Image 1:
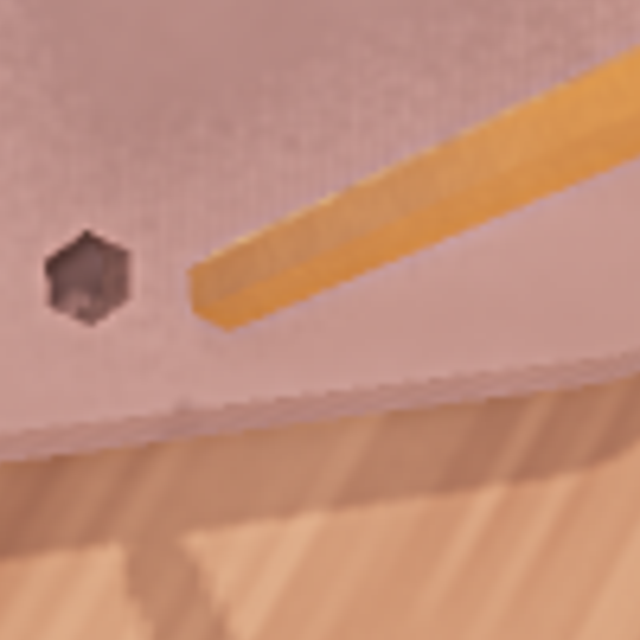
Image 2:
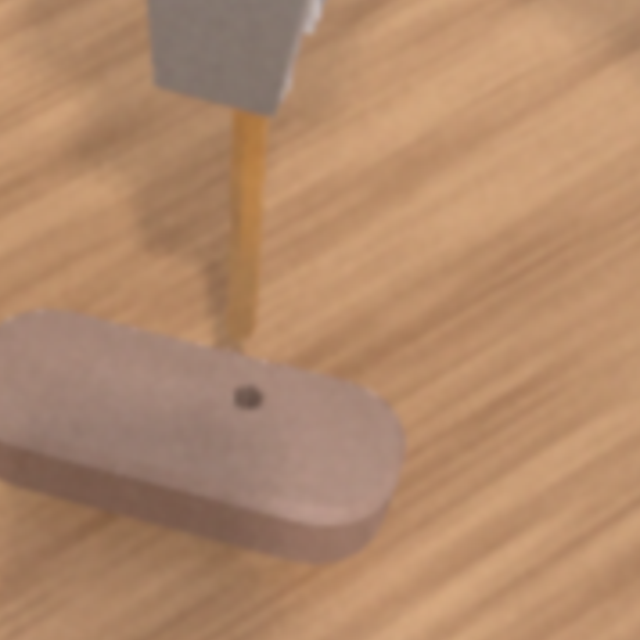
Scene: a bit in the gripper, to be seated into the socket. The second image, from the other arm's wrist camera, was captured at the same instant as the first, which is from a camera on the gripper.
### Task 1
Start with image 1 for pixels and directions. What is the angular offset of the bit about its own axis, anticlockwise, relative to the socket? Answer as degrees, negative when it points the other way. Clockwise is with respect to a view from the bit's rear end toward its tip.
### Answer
-2
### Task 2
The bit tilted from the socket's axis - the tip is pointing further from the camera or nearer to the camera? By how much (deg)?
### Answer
0°
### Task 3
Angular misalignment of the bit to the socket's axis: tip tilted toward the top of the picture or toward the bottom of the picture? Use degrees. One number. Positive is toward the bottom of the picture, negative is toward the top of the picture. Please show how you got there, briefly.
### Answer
Tip at [223, 290]
30 mm back along its center line: [481, 172]
If it were straight, that would be at [460, 325]
The difference has a component of 154.7 px toward the top of the picture
At about 23.06 px/mm, that's 154.7 / 23.06 = 6.7 mm
Its rear end leans asin(6.7 / 30) = 13° that way, so its tip points toward the bottom of the picture
Answer: 13
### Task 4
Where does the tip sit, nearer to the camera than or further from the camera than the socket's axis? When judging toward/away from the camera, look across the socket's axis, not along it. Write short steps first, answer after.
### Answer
Image 1: tip at [223, 290], socket at [89, 278]
Image 2: tip at [241, 329], socket at [247, 397]
Let g be the gap along the axis, d the offset away from image 1's camera, and s the offset downward in image 1
s ≈ -0.5 mm
In image 1 it looks 6.5 mm out along the axis: 0.29 g + 0.96 d = 6.5
In image 2 it looks 9.1 mm out along the axis: 0.66 g + 0.26 d + 0.7 s = 9.1
Solving: g = 13.2 mm, d = 2.8 mm
Answer: Further
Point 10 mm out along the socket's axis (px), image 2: [257, 351]
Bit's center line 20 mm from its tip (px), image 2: [245, 245]
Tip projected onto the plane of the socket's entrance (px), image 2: [229, 392]
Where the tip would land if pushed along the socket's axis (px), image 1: [141, 277]
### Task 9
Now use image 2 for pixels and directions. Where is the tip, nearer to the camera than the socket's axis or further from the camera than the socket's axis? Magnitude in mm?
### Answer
0.6 mm further
